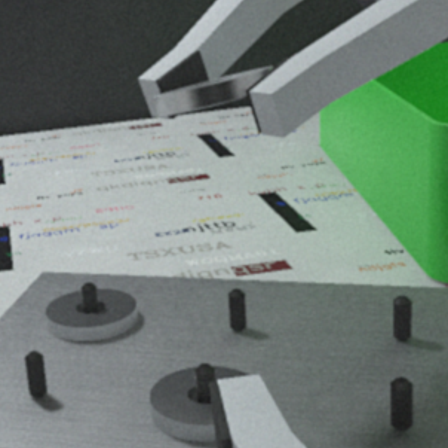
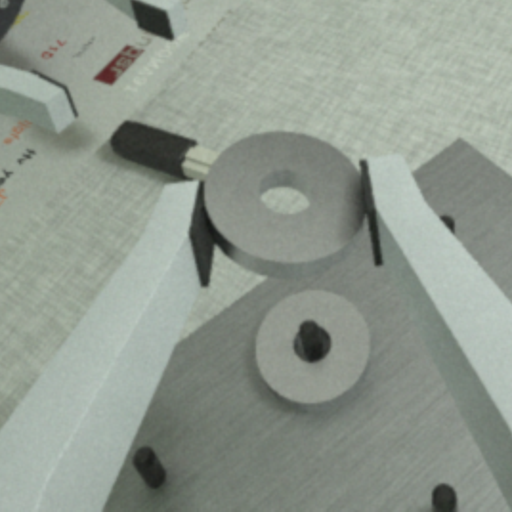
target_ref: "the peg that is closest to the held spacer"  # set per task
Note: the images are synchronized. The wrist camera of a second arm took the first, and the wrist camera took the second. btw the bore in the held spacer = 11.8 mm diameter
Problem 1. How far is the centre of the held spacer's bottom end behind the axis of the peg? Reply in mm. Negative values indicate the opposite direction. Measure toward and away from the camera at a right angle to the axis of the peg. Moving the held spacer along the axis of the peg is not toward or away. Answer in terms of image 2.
-16

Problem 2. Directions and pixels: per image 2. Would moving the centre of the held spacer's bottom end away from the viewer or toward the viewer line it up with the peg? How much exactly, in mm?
16 mm away

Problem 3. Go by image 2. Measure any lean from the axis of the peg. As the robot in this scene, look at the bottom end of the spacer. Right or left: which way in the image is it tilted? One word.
left

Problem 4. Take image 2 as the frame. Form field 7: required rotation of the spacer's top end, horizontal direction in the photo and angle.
Left, 13°

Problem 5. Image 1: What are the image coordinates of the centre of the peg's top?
(204, 365)

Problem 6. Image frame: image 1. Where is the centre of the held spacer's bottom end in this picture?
(217, 101)

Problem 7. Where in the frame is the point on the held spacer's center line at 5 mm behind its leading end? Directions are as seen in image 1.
(213, 84)

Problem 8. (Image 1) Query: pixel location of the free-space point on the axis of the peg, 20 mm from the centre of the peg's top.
(201, 304)

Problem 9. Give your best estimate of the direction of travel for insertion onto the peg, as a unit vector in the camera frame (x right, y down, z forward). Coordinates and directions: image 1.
[0.10, 0.95, 0.29]

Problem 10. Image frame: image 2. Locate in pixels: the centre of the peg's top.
(308, 327)

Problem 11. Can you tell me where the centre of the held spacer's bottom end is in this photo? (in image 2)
(283, 208)

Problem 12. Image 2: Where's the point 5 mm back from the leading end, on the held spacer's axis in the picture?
(285, 193)

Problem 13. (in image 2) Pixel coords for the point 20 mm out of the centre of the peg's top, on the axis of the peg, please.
(298, 290)

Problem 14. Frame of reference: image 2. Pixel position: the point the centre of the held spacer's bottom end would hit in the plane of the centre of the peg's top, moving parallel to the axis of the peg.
(325, 377)

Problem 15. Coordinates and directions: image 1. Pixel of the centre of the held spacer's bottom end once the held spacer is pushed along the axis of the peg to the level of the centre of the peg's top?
(230, 343)

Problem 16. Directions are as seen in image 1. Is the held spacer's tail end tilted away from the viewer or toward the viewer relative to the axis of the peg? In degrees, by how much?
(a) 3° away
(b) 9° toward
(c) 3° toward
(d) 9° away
d

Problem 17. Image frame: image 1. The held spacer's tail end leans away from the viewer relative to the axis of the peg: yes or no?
Yes

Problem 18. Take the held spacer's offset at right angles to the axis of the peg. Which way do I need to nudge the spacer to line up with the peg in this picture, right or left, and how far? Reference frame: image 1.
Left, 8 mm

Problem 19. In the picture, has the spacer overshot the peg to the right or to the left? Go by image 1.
It has overshot to the right.

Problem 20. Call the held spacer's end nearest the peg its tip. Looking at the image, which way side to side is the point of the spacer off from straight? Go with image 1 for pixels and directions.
Right

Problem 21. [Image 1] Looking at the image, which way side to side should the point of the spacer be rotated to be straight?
Left
